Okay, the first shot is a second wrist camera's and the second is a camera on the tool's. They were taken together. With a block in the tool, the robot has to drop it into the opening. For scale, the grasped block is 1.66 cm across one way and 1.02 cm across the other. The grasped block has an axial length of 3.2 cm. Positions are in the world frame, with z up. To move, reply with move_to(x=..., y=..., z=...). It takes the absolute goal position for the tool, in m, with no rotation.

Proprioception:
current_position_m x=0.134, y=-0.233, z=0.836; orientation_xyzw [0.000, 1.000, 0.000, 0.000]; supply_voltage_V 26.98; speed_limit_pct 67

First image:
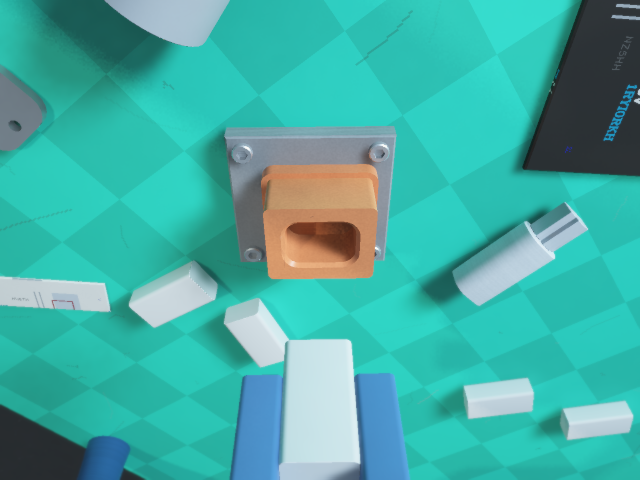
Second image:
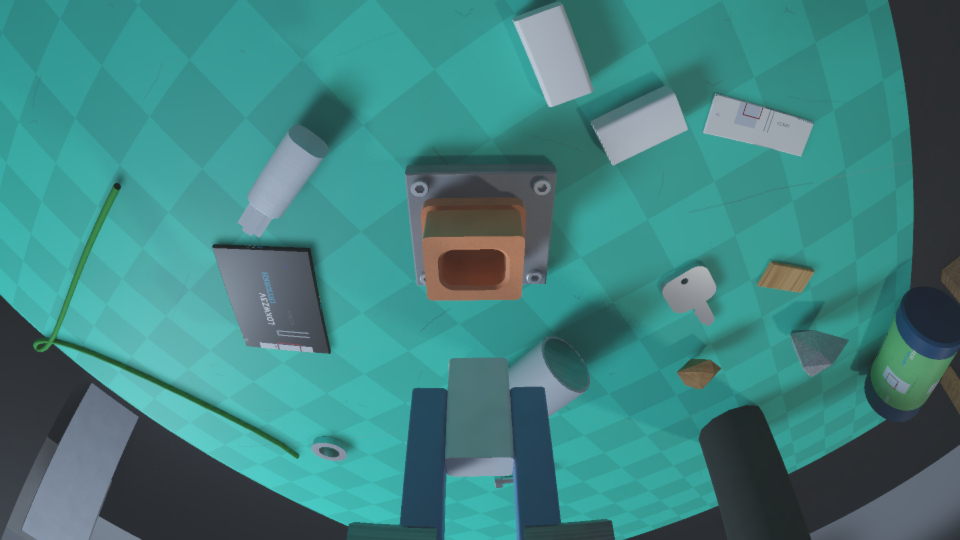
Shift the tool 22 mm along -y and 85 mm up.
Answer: move_to(x=0.134, y=-0.255, z=0.921)
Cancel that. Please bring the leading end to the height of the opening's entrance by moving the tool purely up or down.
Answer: move_to(x=0.134, y=-0.233, z=0.792)
